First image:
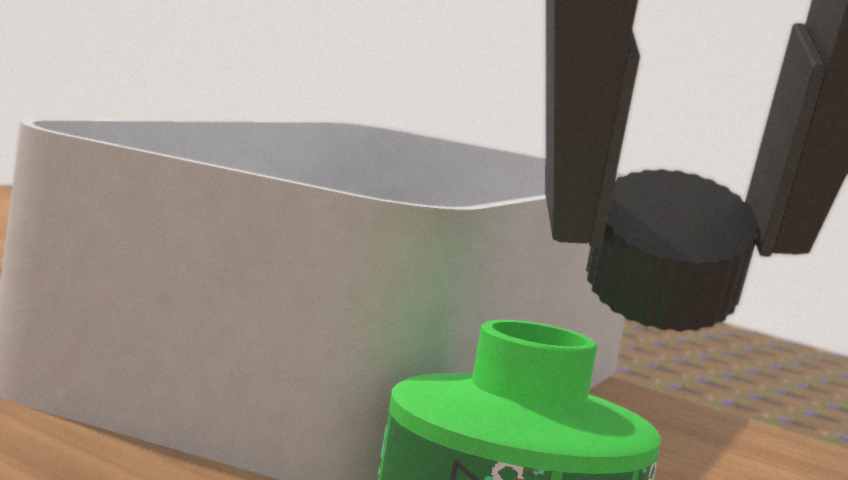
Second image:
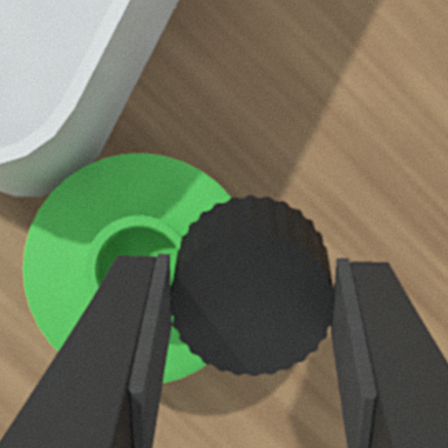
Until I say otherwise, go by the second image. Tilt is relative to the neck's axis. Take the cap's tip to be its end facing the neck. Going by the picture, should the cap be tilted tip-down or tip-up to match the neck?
tip-down

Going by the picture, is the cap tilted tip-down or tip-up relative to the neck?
tip-up

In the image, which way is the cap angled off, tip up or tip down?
Tip up

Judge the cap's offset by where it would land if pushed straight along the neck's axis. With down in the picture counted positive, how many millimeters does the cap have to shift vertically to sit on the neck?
1 mm

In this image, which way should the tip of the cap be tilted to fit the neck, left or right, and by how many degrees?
Left, 6 degrees

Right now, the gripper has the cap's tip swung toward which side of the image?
Right

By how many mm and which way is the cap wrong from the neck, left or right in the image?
21 mm right
